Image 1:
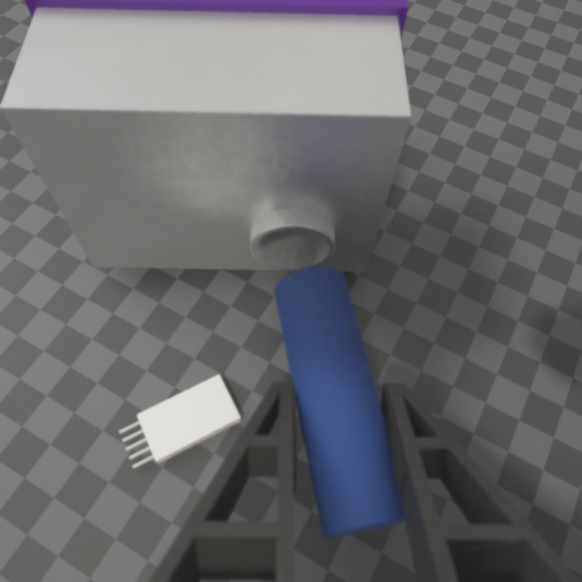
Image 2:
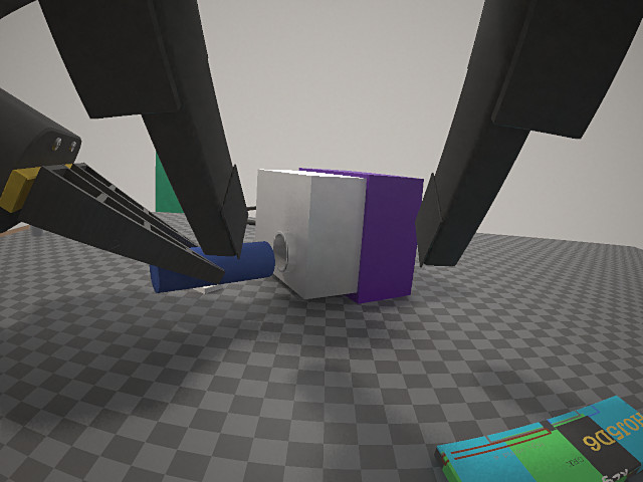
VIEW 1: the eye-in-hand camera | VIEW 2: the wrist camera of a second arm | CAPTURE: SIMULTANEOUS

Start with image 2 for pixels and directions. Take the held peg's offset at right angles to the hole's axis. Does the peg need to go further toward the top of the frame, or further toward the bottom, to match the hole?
Further toward the top
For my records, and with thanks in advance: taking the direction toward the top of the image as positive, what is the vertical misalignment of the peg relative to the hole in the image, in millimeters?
-3.5 mm
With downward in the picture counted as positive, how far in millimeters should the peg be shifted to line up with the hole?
-3.5 mm
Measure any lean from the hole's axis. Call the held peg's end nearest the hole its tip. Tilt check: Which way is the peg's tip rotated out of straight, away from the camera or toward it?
The tip is rotated 11° away from the camera.
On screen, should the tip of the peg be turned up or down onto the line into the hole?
down
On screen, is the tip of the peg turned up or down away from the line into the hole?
up
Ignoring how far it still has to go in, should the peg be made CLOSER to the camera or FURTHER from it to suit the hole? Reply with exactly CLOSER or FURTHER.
FURTHER
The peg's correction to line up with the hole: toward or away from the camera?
Away
